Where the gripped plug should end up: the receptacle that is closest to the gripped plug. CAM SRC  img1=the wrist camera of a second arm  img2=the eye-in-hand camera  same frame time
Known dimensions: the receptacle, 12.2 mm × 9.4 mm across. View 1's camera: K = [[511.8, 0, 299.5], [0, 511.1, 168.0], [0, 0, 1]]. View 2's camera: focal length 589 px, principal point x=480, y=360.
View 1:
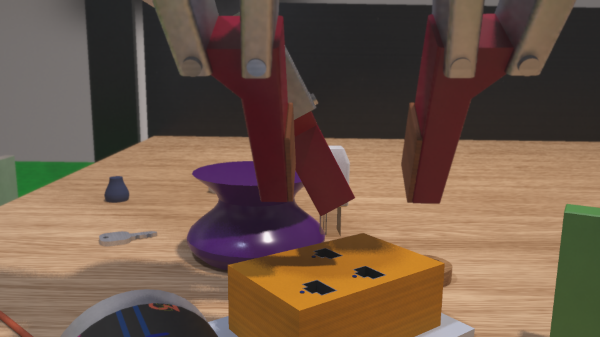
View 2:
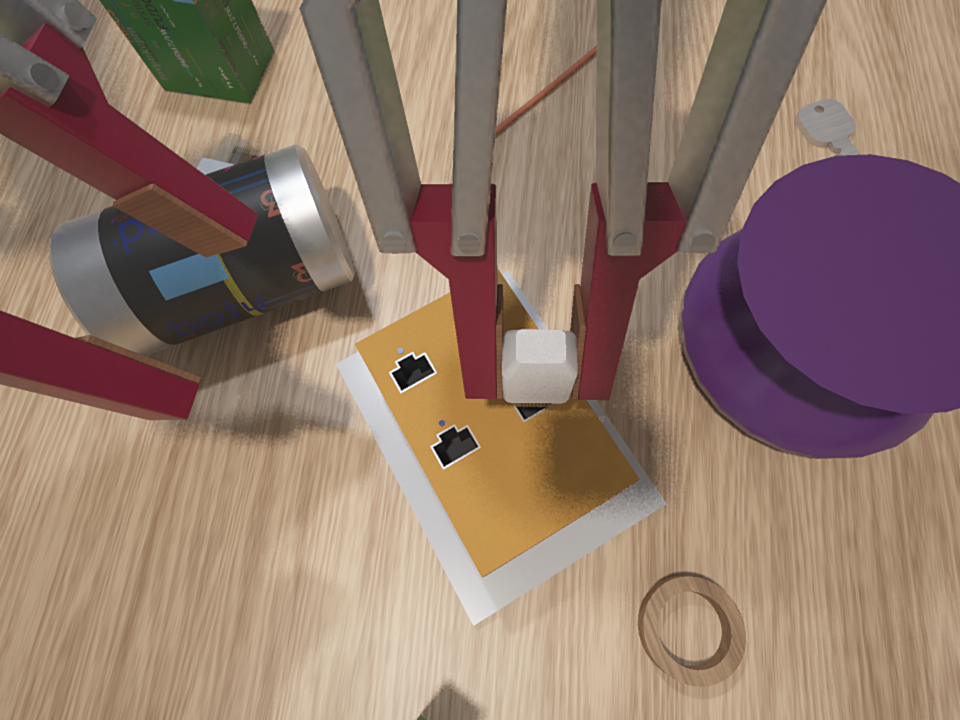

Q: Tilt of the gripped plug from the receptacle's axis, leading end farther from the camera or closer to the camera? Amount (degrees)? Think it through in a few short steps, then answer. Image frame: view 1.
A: If it were straight, the gripped plug would be seen about 72° from end-on
It's seen about 72° from end-on
Its rear end leans 72 - 72 = 0°
=> 0°
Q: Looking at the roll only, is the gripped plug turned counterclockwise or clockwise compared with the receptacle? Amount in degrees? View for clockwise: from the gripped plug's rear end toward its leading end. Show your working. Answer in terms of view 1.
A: Across its leading end, its midline runs from x=322, y=233 to x=340, y=233
Matched to the receptacle, that would run from x=324, y=234 to x=338, y=231
So it's rolled about 32° clockwise
=> 32° clockwise
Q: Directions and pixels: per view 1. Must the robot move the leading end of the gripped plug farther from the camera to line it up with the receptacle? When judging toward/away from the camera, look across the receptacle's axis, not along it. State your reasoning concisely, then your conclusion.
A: View 1: leading end at x=331, y=233, receptacle at x=327, y=253
View 2: leading end at x=533, y=396, receptacle at x=534, y=400
Let g be the gap along the axis, d the offset away from view 1's camera, and s the offset to the right in view 1
s ≈ 1.6 mm
In view 1 it looks 9.6 mm out along the axis: 0.94 g + 0.35 d = 9.6
In view 2 it looks -0.6 mm across the axis (right is positive): 1.0 d + 0.01 s = -0.6
Solving: g = 10.4 mm, d = -0.6 mm
=> yes
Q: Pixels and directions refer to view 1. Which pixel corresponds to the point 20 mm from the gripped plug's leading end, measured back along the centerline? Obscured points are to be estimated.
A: x=332, y=192
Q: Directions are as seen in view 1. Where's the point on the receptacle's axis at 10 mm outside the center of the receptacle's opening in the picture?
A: x=328, y=233
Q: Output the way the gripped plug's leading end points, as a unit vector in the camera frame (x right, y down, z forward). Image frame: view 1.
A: [-0.01, 0.98, 0.19]
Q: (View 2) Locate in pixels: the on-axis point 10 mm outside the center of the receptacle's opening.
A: x=536, y=391
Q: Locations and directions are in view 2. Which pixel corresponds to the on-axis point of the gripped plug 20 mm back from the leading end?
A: x=536, y=374
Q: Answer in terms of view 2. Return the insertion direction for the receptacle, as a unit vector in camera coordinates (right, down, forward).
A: [0.05, 0.33, 0.94]
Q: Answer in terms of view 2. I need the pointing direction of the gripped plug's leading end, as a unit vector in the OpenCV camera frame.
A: [0.05, 0.33, 0.94]
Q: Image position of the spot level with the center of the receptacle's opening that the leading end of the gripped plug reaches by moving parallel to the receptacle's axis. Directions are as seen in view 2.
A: x=532, y=405
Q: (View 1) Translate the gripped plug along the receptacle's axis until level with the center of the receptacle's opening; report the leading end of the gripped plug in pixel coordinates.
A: x=331, y=254
